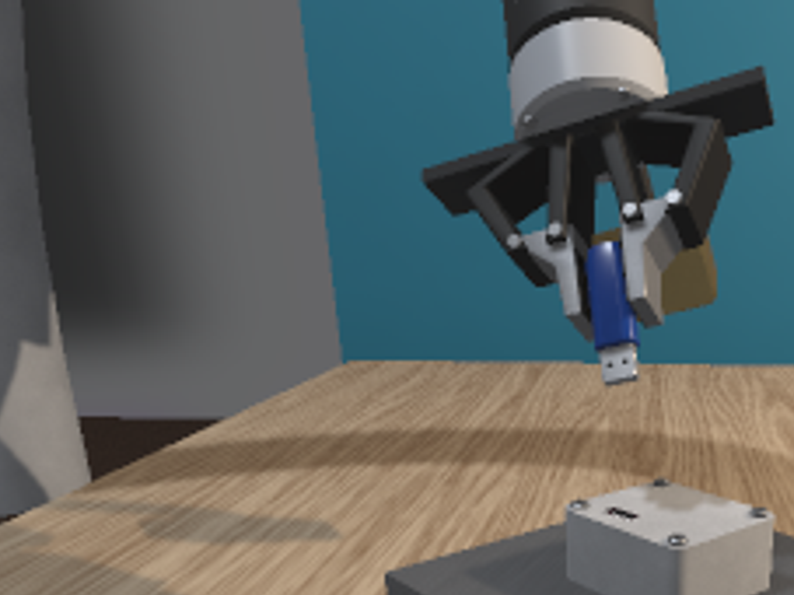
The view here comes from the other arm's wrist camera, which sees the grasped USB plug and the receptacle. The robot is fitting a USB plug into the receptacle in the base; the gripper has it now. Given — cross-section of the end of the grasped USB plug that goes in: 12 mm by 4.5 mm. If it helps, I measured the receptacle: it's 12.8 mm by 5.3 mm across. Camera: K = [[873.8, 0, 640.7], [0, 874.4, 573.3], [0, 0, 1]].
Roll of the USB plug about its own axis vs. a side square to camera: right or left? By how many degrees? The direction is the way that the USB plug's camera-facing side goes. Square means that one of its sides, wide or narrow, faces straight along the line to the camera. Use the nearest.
Unclear from this view: probably between 47 degrees left and 0 degrees. I'd look again from closer, or from another side.
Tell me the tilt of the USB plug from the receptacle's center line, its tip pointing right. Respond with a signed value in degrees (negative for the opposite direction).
6
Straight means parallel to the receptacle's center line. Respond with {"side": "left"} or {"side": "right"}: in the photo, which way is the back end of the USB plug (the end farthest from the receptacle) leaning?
{"side": "left"}
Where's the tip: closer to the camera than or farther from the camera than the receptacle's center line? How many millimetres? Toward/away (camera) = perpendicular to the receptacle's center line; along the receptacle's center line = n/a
Hard to tell from this view: probably between 8.0 mm closer and 9.0 mm farther. A closer look or another angle would help.
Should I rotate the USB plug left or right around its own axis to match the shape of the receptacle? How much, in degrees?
Can't tell exactly from this view: somewhere between 59 degrees left and 12 degrees left. I'd look again from closer, or from another side.
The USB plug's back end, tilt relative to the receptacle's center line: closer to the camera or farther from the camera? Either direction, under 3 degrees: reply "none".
Farther
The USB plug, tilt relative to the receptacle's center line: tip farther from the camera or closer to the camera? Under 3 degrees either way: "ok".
Closer
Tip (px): [621, 381]
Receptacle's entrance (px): [621, 513]
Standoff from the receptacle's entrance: 47.3 mm
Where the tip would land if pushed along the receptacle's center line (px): [621, 513]
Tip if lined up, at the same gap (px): [621, 381]
